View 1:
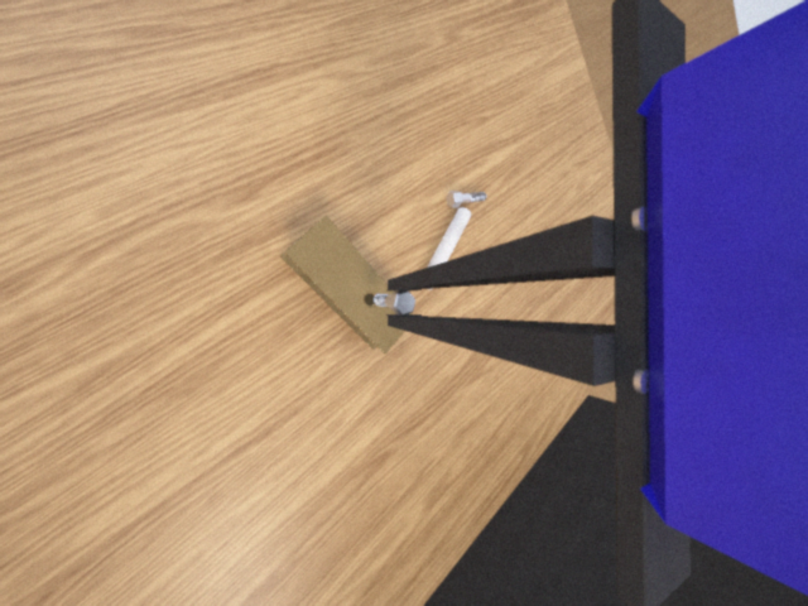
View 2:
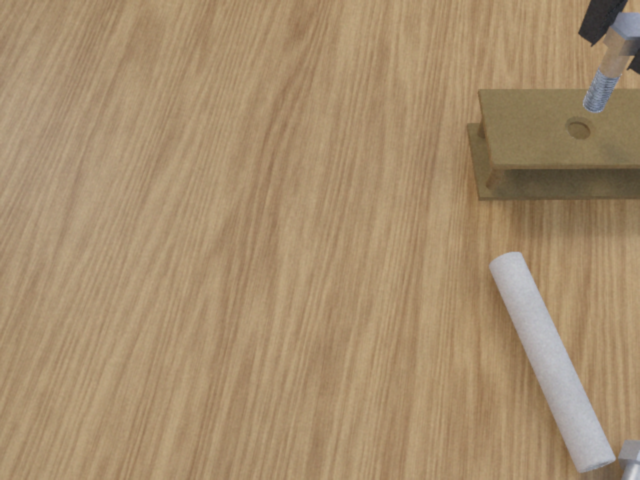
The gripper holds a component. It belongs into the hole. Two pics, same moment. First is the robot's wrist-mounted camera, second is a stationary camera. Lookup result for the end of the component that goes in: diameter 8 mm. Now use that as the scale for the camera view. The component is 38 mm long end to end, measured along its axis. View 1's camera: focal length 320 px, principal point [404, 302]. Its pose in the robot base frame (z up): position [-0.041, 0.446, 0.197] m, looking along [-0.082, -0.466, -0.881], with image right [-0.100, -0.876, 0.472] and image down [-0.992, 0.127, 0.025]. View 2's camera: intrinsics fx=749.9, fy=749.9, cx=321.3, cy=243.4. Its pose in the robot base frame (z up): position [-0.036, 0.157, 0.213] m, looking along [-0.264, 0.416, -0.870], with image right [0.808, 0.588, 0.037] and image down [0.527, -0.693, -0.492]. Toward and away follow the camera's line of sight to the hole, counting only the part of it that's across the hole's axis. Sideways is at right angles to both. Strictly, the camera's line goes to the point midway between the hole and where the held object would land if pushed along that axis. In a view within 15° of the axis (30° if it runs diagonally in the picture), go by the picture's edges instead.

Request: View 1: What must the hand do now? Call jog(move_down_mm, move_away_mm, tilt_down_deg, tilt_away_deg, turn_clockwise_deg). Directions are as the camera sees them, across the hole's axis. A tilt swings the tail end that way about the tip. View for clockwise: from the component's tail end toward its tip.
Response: jog(0.1, 0.0, -2, 1, 0)

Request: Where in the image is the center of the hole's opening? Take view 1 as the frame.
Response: [371, 299]

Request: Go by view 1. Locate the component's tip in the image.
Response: [378, 299]

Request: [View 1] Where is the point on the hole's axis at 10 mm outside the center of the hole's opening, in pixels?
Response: [376, 299]

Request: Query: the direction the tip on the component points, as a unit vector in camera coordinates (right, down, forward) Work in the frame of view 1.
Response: [-0.46, -0.06, 0.89]

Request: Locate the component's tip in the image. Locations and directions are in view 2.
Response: [593, 105]

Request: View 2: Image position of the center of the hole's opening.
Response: [580, 128]

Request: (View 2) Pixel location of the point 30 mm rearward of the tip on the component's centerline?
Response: [623, 43]

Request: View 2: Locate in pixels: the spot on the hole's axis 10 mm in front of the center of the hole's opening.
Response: [589, 111]

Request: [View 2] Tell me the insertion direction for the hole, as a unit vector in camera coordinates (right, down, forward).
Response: [-0.04, 0.49, 0.87]

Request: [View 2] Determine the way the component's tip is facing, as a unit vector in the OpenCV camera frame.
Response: [-0.02, 0.52, 0.85]

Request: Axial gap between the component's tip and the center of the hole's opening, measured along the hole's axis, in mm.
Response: 13 mm

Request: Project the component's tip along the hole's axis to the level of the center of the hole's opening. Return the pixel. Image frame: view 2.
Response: [580, 128]

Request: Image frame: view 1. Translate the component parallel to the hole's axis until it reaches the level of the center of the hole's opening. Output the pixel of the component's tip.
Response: [371, 299]

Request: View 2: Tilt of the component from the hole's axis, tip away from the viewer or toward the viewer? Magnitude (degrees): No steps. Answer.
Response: Toward, 1°
